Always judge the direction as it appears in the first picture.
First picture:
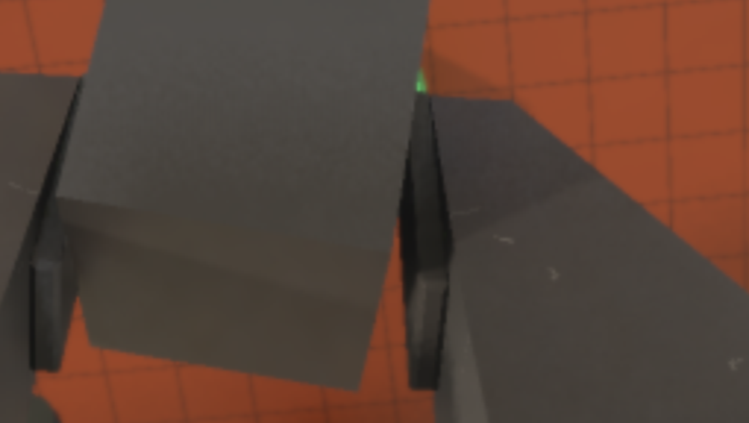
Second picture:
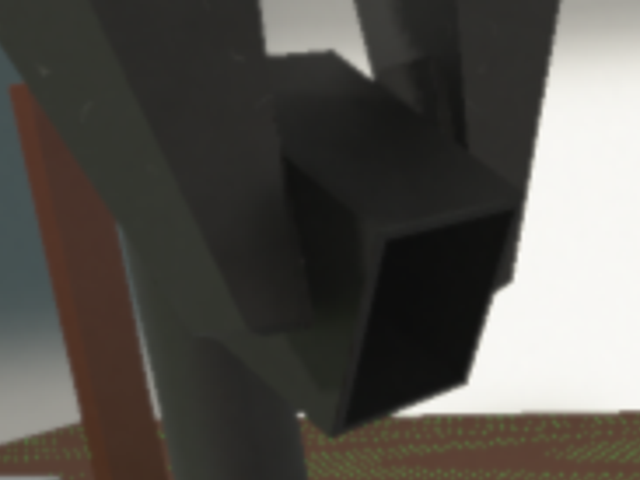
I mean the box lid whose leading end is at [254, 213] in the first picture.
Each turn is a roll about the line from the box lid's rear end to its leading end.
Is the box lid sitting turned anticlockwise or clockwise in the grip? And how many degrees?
clockwise, 7.0°
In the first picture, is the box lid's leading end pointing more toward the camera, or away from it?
away
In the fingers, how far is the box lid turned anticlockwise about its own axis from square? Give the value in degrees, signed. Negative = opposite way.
-7.0
